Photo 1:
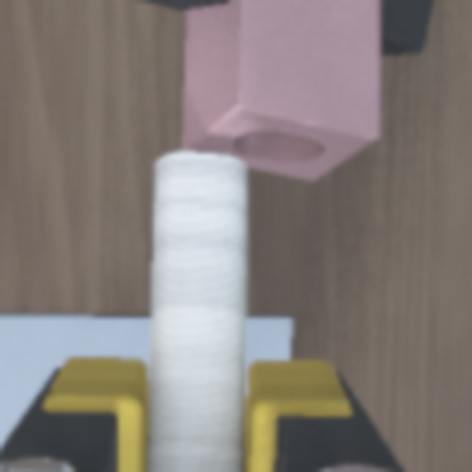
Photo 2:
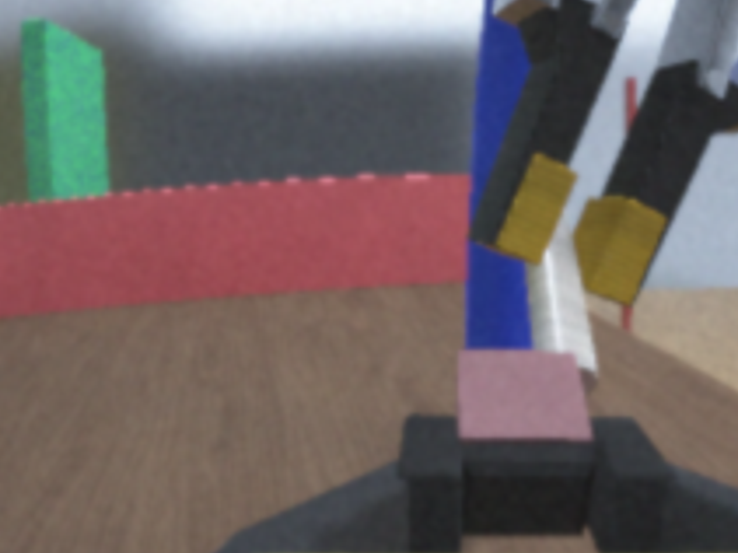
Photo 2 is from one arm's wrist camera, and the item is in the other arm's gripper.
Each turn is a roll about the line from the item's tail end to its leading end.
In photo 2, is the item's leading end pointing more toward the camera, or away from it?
Toward
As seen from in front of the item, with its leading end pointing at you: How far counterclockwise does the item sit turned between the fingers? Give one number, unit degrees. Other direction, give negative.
9
